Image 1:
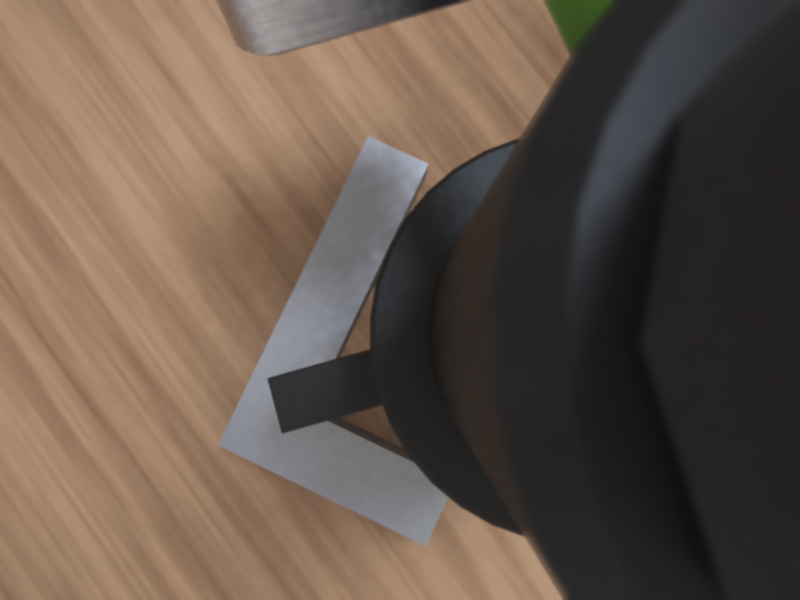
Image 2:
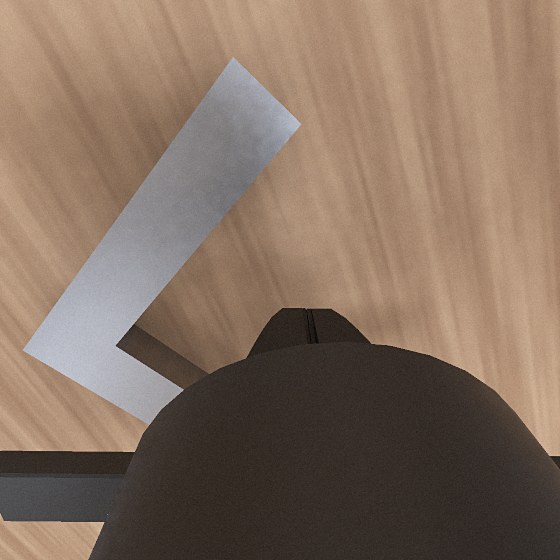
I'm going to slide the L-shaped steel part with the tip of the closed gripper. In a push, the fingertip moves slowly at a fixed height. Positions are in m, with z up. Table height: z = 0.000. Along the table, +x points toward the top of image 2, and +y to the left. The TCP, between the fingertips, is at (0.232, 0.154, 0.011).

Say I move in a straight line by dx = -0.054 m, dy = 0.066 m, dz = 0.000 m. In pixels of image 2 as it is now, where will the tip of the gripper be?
(152, 423)

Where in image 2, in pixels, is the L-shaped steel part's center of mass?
(157, 296)

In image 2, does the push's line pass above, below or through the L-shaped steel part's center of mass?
Below it

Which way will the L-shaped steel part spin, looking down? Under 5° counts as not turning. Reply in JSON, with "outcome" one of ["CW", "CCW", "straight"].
{"outcome": "CW"}

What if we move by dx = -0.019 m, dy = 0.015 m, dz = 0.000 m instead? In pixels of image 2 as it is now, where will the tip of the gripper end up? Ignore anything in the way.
(268, 356)

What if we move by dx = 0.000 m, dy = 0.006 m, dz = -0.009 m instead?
(288, 305)

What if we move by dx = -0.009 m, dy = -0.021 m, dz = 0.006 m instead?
(362, 346)

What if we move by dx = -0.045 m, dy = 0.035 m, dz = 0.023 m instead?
(211, 452)

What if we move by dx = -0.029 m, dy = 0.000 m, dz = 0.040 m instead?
(310, 460)
